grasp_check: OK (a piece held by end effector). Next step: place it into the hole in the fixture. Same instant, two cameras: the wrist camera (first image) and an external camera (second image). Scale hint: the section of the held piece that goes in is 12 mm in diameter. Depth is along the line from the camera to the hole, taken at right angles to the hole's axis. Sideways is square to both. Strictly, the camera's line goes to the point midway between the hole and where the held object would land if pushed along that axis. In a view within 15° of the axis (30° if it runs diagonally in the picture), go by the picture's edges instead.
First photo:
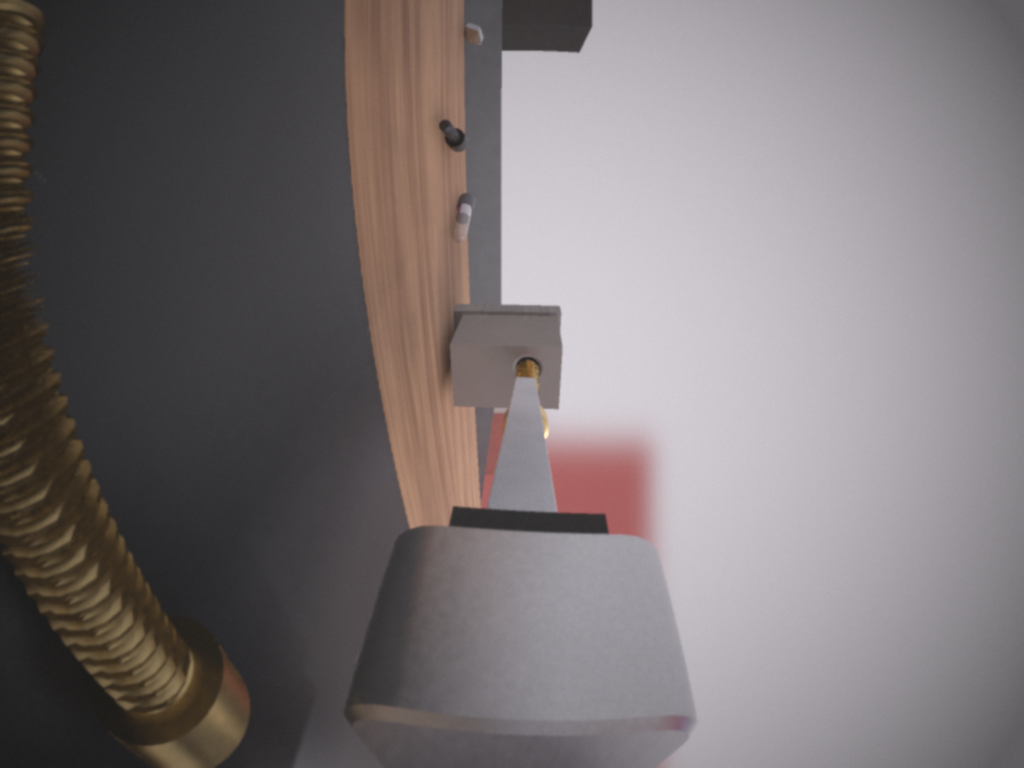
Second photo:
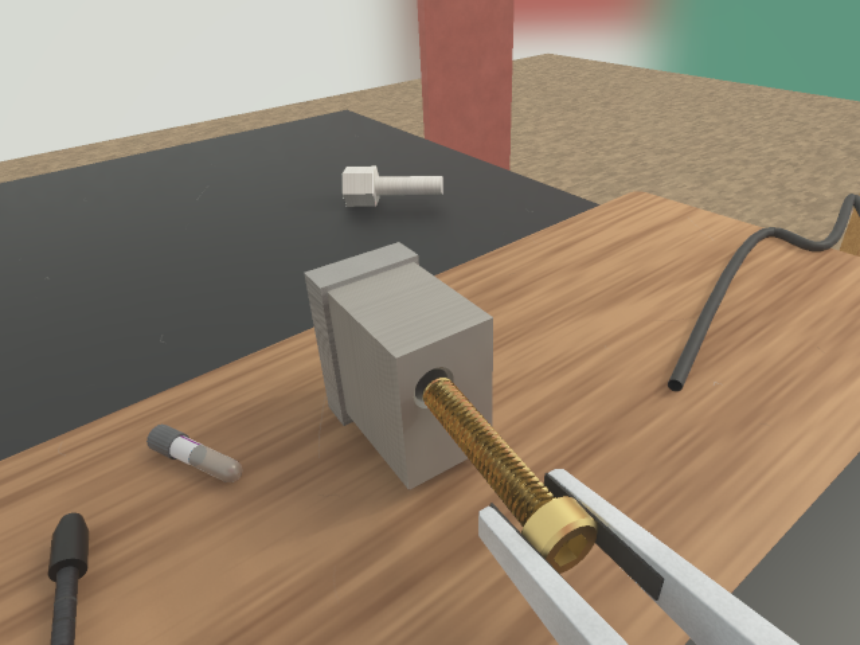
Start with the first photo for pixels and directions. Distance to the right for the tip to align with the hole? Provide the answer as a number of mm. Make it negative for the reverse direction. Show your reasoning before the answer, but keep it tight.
Tip at x=527, y=370, hole at x=527, y=368
Gap along the axis ≈ 2.1 mm
Pushed straight in, it lands at x=527, y=368
Its miss has a component of 0.1 px to the left
Scale that way ≈ 1.83 px/mm
Offset = 0.1 / 1.83 = 0.1 mm
Final answer: 0.1

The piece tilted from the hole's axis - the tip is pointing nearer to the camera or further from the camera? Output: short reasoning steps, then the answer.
If it were straight, the piece would be seen about 26° from end-on
It's seen about 20° from end-on
Its back end leans 26 - 20 = 6° nearer to the camera, so its tip points further from the camera
Final answer: further
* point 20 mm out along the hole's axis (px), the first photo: x=527, y=385
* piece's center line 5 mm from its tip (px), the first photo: x=527, y=373
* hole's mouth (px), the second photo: x=433, y=388
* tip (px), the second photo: x=437, y=391
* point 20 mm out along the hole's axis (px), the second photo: x=468, y=421
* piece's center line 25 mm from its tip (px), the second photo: x=476, y=437
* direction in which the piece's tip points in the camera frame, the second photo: [-0.45, -0.46, 0.76]
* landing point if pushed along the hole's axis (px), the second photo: x=433, y=388

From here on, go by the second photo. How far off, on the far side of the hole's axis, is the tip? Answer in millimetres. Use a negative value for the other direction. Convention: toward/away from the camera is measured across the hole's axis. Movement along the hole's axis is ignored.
0.1

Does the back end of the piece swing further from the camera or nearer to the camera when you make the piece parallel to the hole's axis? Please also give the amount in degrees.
3° further

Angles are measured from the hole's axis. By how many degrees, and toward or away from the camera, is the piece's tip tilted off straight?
3 degrees, away from the camera.

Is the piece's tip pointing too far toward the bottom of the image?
No
